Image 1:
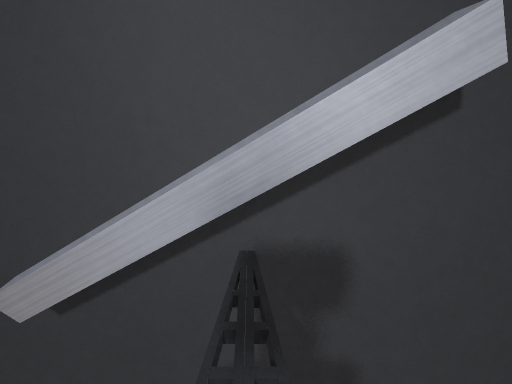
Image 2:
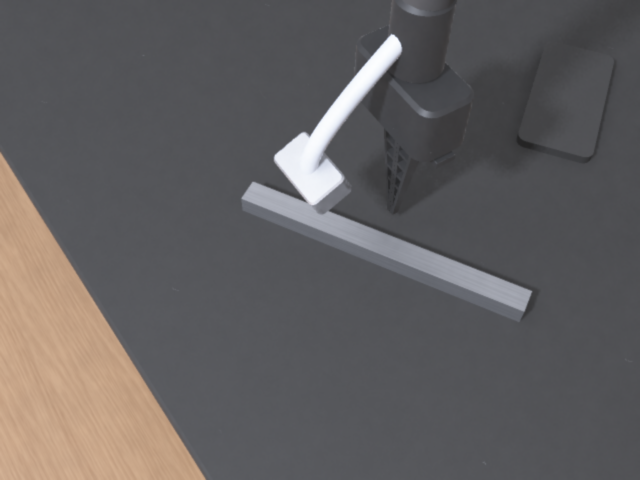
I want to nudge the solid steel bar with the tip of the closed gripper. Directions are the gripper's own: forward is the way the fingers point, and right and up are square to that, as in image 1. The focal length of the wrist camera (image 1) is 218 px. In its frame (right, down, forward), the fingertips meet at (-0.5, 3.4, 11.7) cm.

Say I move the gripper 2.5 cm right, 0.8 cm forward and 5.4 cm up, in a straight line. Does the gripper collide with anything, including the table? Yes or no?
Yes
